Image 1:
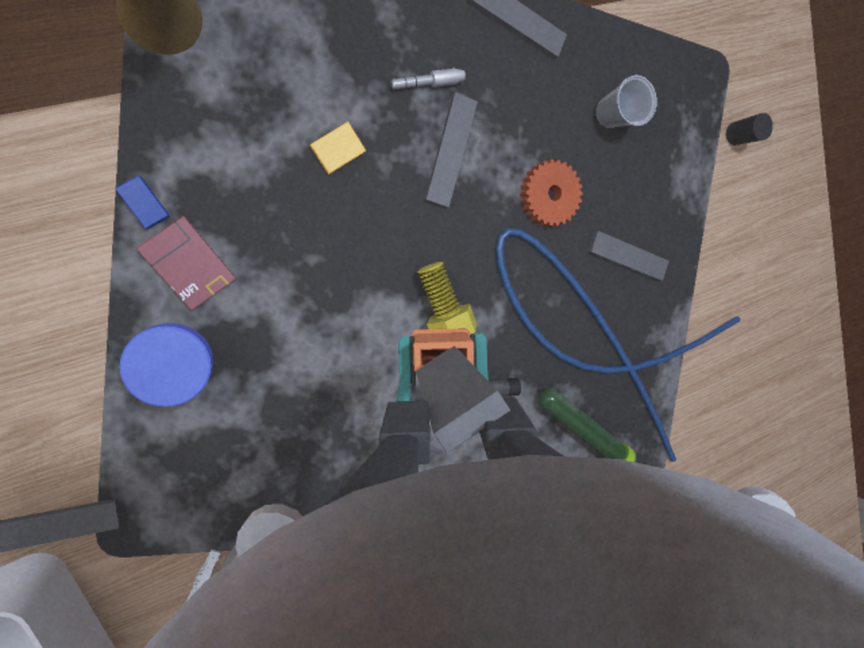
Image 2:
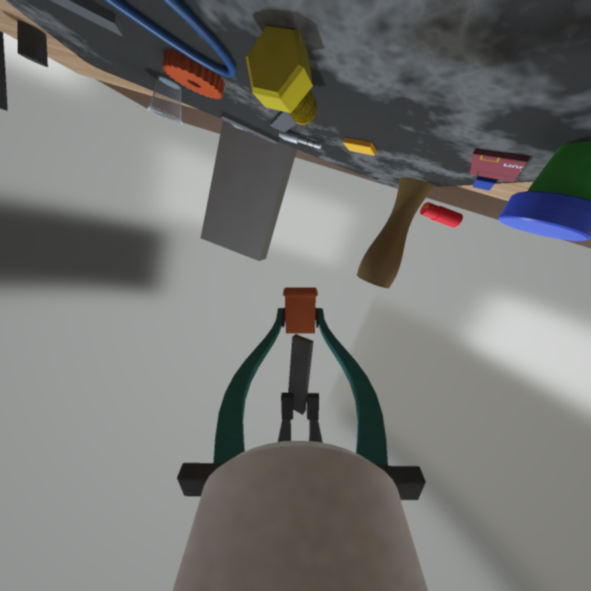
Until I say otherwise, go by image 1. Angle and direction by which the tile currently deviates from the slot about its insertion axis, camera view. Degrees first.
31° counterclockwise
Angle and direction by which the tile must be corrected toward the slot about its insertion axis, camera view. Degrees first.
31° clockwise
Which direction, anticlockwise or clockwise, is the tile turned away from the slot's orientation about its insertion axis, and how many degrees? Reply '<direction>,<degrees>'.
anticlockwise,31
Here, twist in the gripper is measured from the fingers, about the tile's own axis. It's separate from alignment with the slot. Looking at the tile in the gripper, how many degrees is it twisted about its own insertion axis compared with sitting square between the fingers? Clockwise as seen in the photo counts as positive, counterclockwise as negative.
-31°
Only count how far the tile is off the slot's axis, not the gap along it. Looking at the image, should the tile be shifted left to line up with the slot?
No
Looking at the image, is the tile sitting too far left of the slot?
Yes
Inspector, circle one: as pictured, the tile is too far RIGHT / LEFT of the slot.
Left
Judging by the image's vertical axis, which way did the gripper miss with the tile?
Down
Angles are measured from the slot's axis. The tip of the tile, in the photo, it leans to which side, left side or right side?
left
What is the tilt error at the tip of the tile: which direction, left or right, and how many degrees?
Left, 4°
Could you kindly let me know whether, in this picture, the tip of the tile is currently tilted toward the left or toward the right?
The tip is tilted toward the left.
